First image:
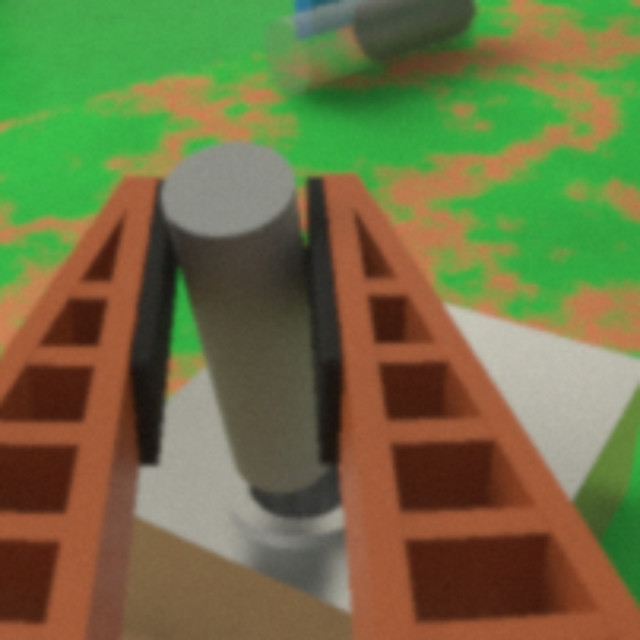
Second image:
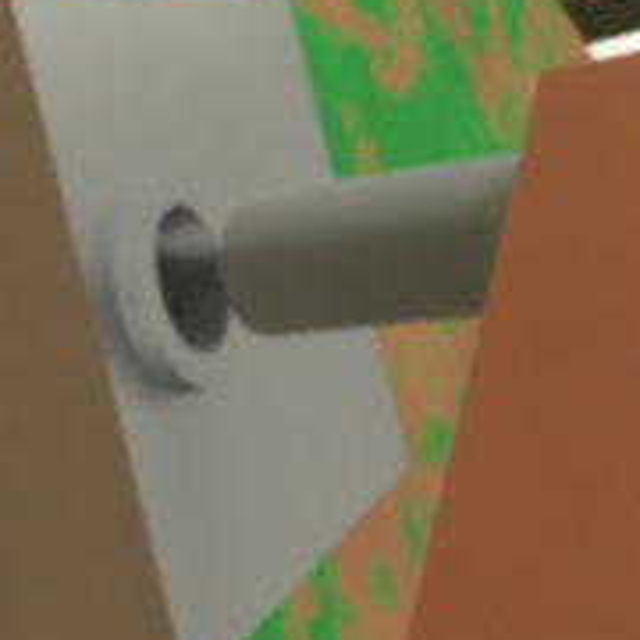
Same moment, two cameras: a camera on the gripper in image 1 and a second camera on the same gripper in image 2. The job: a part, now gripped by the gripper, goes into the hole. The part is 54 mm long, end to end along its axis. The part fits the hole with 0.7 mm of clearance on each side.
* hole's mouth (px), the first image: [301, 482]
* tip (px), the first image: [283, 449]
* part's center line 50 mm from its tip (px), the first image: [232, 210]
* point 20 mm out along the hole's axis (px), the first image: [296, 381]
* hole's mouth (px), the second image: [193, 279]
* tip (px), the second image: [266, 263]
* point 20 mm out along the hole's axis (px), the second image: [366, 234]
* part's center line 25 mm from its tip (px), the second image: [475, 237]
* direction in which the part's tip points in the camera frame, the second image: [-0.89, 0.16, 0.43]
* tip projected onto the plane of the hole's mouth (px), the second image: [176, 286]
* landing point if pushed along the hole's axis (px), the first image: [285, 498]

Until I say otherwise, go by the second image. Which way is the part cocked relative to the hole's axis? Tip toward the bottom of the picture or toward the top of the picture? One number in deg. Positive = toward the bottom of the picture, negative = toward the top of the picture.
-6

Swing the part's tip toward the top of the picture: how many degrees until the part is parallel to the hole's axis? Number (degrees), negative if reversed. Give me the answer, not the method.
-6

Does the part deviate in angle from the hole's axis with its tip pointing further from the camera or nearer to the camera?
further

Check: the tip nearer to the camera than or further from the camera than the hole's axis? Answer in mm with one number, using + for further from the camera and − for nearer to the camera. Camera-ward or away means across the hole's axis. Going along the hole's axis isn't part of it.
-4.3

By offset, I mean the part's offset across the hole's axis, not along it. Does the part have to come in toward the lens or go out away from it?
out
